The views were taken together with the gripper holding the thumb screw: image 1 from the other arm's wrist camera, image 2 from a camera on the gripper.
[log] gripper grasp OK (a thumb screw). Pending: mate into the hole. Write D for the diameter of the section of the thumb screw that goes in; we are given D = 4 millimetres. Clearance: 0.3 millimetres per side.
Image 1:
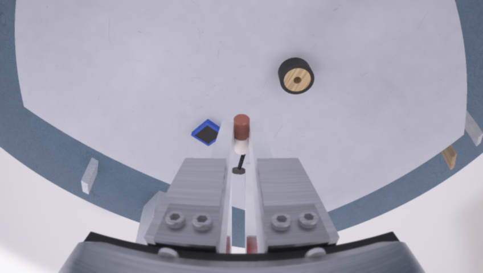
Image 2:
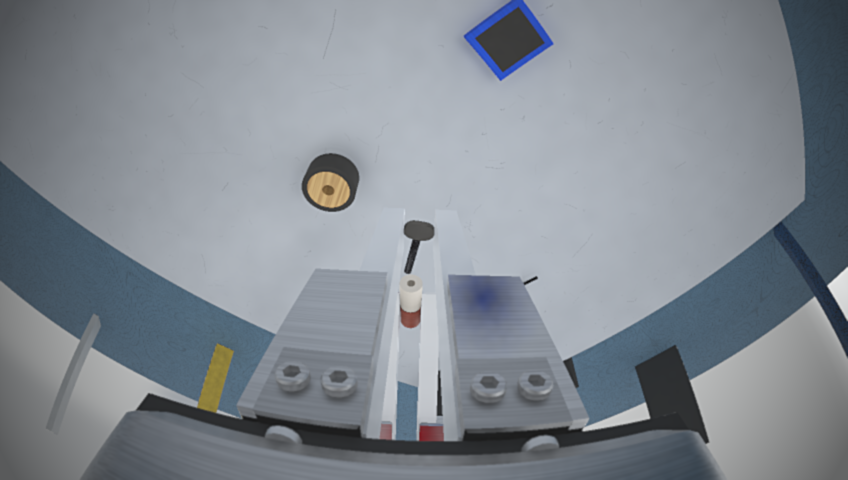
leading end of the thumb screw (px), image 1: x=243, y=153
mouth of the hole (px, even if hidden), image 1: x=241, y=149
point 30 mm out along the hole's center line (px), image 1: x=241, y=167
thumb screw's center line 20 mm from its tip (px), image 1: x=240, y=165
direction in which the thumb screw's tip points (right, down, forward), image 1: [0.17, -0.68, -0.72]
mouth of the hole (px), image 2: x=411, y=283
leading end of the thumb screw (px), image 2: x=407, y=271
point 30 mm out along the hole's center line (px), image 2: x=411, y=242
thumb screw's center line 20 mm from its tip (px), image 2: x=415, y=245
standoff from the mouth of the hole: 8 mm
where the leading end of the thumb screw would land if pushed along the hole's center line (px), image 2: x=407, y=281
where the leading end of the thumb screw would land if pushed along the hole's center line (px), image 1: x=243, y=148

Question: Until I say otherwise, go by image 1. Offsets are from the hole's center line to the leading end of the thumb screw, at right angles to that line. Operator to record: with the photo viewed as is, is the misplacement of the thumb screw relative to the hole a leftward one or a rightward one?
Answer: Rightward

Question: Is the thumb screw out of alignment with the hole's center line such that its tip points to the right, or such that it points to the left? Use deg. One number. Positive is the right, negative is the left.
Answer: 10

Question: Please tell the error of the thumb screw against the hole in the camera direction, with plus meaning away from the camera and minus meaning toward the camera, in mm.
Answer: +1 mm

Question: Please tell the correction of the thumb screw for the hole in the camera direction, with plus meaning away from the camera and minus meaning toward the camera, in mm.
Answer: -1 mm
